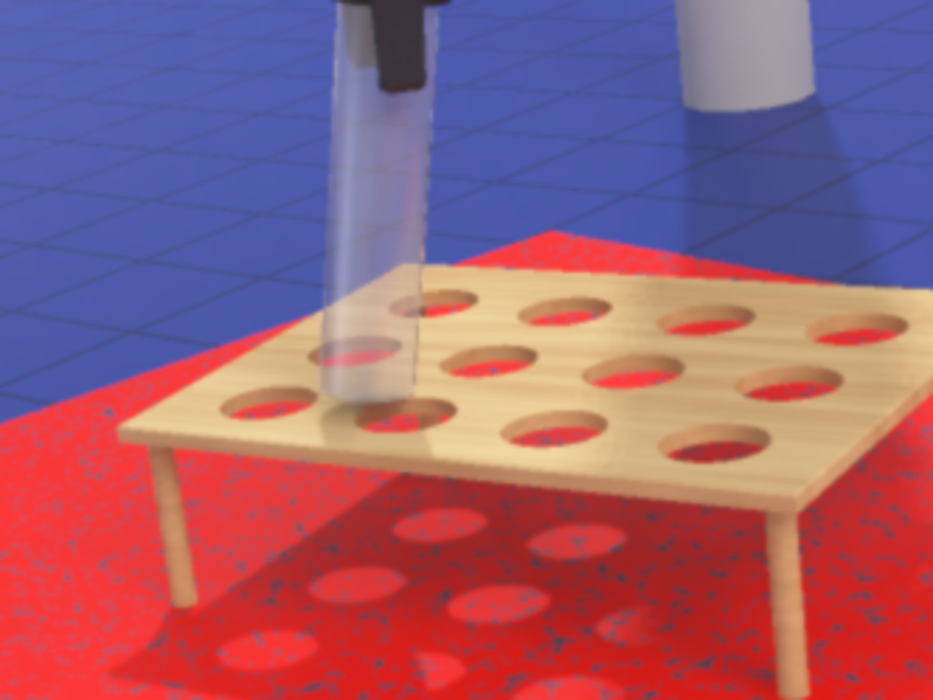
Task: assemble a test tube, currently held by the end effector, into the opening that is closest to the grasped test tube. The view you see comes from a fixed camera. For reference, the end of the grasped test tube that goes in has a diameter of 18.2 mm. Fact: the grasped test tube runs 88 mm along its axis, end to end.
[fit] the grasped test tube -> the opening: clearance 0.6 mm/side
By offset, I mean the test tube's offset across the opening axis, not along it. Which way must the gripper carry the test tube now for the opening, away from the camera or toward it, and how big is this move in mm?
Toward the camera, 7.2 mm.
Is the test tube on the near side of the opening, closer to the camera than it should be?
No
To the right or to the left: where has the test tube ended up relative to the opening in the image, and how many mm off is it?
To the left, 6.7 mm
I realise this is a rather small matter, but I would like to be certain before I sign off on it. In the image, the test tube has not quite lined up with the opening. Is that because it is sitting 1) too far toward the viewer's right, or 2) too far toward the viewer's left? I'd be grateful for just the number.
2
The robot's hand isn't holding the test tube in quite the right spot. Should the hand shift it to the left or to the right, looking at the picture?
It should shift it to the right.
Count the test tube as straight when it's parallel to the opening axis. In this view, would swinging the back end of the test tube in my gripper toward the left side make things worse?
No
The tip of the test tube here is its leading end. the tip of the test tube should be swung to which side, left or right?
right
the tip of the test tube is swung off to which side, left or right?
left
